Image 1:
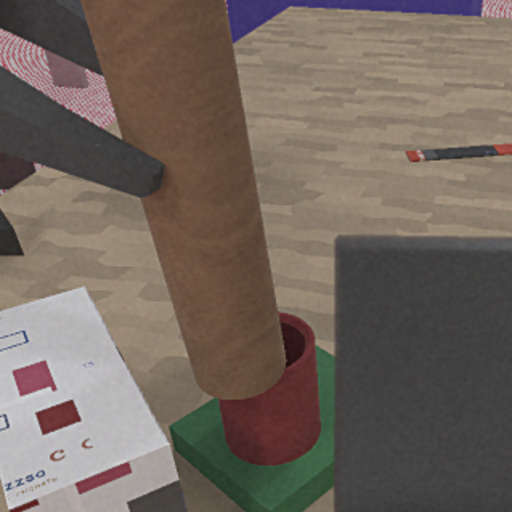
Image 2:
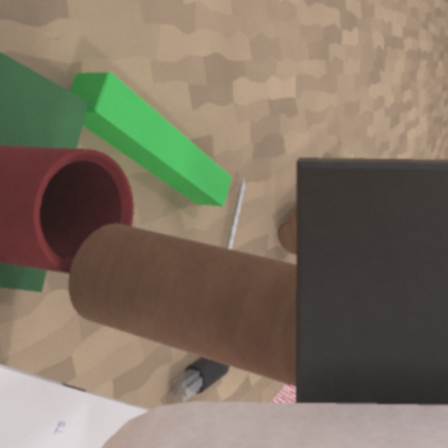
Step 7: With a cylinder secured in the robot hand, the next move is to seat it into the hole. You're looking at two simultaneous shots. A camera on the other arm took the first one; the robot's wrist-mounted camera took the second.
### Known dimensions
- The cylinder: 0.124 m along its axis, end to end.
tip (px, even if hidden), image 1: (241, 369)
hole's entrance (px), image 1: (262, 341)
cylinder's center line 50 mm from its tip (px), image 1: (212, 245)
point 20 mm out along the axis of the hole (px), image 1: (256, 295)
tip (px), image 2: (104, 271)
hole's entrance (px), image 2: (89, 212)
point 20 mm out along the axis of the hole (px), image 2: (142, 218)
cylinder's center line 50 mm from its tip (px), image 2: (246, 310)
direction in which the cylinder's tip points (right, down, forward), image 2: [-0.92, -0.18, 0.36]
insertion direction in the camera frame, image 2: [-0.92, -0.09, 0.38]
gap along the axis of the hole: 2.4 mm
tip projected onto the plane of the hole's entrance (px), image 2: (98, 270)
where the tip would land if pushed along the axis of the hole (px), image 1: (242, 374)
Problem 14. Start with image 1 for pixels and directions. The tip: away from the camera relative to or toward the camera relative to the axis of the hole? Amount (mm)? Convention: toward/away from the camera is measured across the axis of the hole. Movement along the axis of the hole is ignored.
toward, 16.3 mm
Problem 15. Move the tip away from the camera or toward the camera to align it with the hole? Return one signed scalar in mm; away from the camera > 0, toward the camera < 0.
16.3
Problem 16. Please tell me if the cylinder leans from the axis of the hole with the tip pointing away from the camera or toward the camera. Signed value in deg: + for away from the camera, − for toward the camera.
4.7
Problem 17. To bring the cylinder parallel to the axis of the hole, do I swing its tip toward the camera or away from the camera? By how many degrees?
toward, 4.7°
